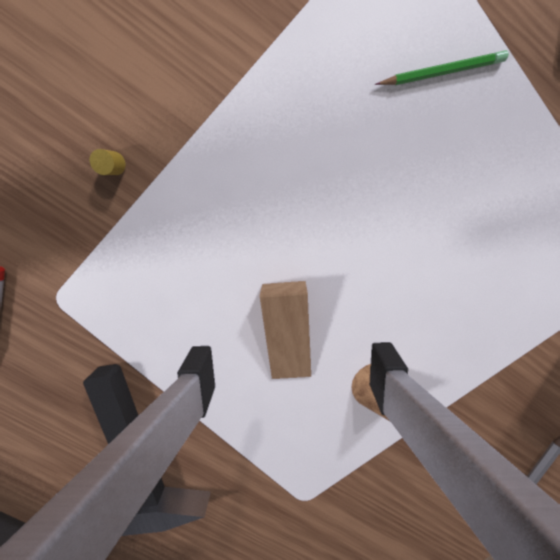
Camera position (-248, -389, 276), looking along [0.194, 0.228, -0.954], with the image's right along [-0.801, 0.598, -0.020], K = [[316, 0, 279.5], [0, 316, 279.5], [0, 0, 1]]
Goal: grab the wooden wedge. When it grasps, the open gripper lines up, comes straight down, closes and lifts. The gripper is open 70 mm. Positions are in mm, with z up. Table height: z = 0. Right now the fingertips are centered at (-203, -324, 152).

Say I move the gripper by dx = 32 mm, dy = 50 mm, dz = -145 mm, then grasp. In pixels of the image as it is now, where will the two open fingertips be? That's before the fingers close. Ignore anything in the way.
(256, 334) and (330, 333)

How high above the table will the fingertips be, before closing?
7 mm

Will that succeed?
Yes.

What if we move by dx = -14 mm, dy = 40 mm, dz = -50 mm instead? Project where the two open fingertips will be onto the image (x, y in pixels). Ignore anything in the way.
(290, 355) and (404, 353)

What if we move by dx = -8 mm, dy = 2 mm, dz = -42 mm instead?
(241, 321) and (364, 318)

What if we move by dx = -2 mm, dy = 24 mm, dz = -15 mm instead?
(253, 380) and (391, 378)

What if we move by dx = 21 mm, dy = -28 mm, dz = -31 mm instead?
(162, 318) and (293, 315)

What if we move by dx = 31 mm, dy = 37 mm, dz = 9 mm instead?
(211, 466) and (360, 465)

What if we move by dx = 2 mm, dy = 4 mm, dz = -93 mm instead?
(243, 301) and (339, 298)

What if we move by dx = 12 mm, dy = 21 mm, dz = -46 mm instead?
(237, 358) and (352, 356)

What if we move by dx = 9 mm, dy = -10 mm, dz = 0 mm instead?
(184, 360) and (341, 357)
